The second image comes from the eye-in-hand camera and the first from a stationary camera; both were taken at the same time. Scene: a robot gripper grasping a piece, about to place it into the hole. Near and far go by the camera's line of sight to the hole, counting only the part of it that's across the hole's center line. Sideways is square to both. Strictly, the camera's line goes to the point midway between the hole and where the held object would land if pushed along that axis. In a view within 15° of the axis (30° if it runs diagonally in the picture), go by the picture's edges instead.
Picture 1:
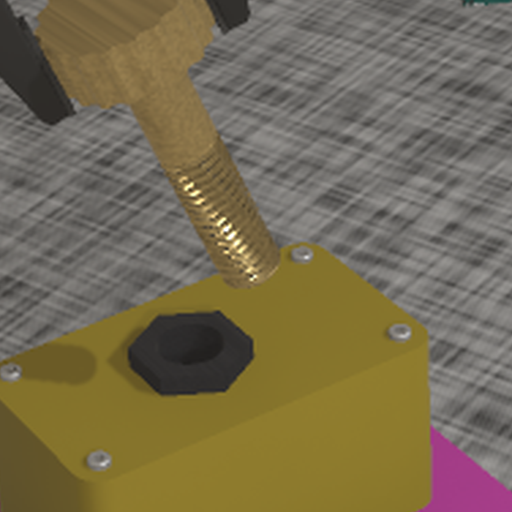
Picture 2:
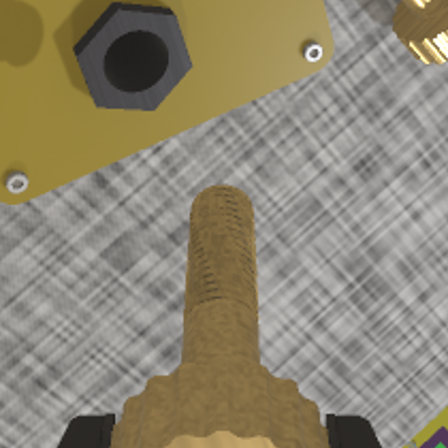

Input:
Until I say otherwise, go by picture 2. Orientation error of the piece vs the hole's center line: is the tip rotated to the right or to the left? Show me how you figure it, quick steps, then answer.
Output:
Tip at (222, 210)
50 mm back along its center line: (220, 428)
If it were straight, that would be at (343, 406)
The difference has a component of 116.2 px to the left
At about 7.47 px/mm, that's 116.2 / 7.47 = 15.6 mm
Its rear end leans asin(15.6 / 50) = 18° that way, so its tip points to the right
So: right
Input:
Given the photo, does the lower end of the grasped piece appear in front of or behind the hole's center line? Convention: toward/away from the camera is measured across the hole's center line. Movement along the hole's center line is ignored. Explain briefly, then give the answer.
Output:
Picture 2: tip at (222, 210), hole at (136, 61)
Picture 1: tip at (252, 267), hole at (190, 343)
Let g be the gap along the axis, d the offset away from picture 2's camera, and s the offset to the right in picture 2
s ≈ -1.1 mm
In picture 2 it looks 31.5 mm out along the axis: 0.48 g + 0.88 d + 0.01 s = 31.5
In picture 1 it looks 12.9 mm out along the axis: 0.82 g - 0.44 d + 0.37 s = 12.9
Solving: g = 27.4 mm, d = 20.9 mm
So: behind
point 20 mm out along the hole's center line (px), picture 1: (183, 257)
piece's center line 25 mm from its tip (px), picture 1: (200, 168)
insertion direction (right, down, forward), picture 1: [0.07, 0.84, 0.54]
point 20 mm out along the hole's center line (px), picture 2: (164, 106)
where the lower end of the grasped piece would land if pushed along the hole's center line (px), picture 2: (177, 138)
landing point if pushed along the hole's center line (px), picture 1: (260, 389)
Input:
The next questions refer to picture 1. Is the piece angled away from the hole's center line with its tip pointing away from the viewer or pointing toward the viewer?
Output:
away
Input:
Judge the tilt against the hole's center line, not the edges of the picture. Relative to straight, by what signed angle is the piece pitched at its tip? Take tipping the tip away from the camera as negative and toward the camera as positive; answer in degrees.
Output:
-6°
